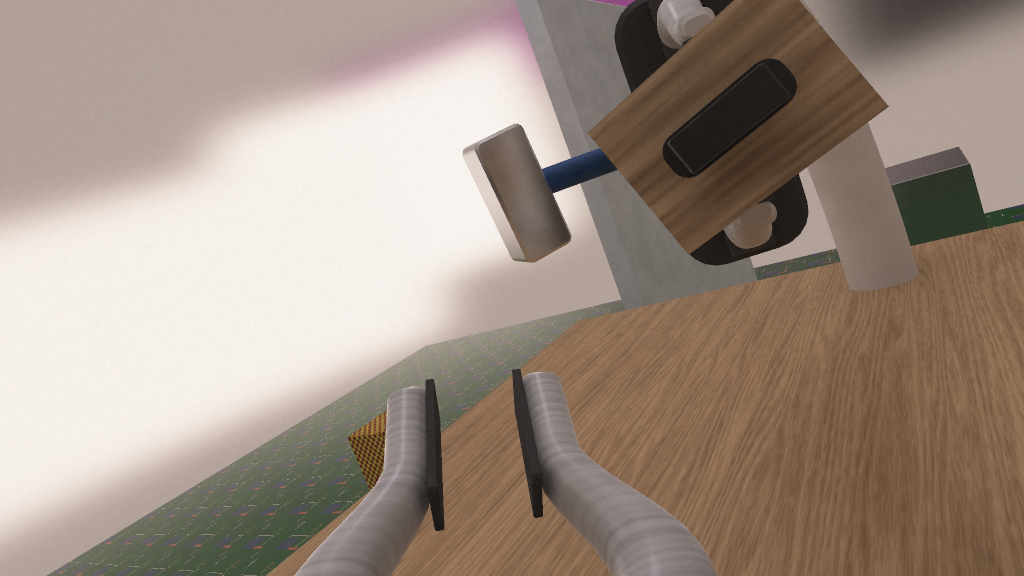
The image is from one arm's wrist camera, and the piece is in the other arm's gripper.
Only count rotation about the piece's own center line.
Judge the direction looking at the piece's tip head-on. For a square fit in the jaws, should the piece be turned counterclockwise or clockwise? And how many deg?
clockwise, 20 degrees
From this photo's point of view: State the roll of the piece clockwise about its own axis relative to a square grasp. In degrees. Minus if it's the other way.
-20
